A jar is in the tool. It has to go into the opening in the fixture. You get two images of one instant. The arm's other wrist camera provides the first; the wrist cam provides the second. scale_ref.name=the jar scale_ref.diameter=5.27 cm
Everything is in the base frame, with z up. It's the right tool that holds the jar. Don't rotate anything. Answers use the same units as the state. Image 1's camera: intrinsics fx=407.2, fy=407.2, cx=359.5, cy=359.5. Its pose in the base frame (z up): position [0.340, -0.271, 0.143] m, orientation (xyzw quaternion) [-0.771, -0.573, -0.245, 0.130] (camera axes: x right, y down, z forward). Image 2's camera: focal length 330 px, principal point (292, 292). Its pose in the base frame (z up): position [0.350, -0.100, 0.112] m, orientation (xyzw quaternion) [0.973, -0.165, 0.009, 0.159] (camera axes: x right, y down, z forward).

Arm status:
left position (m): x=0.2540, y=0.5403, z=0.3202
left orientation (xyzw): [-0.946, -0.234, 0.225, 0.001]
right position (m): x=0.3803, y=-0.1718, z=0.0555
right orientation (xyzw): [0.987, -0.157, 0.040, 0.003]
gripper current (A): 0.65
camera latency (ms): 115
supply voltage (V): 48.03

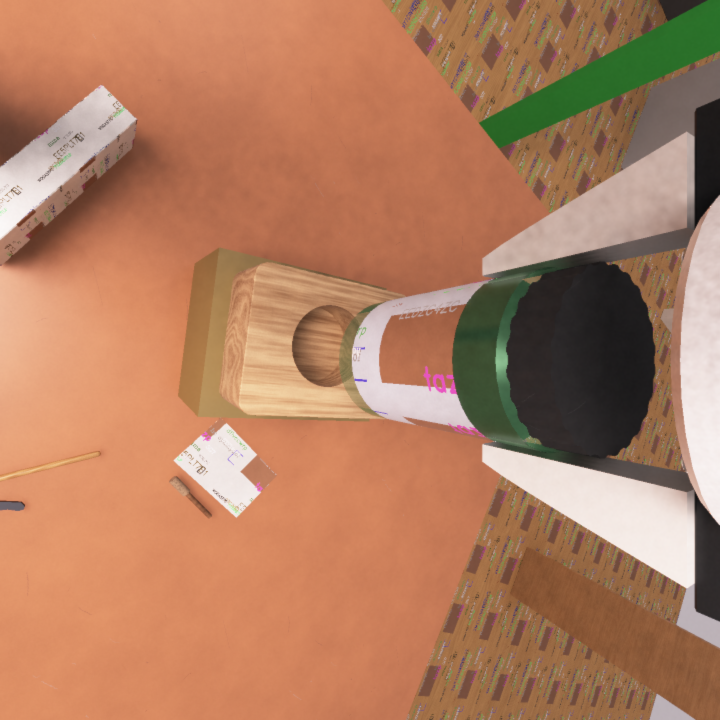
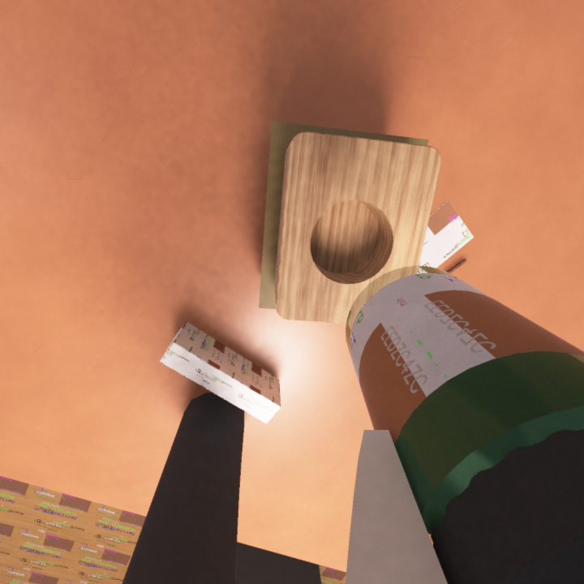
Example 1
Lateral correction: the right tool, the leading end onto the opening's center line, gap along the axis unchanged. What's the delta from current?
x=0.0040, y=0.0184, z=0.0000
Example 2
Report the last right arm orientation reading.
[0.987, -0.157, 0.040, 0.003]
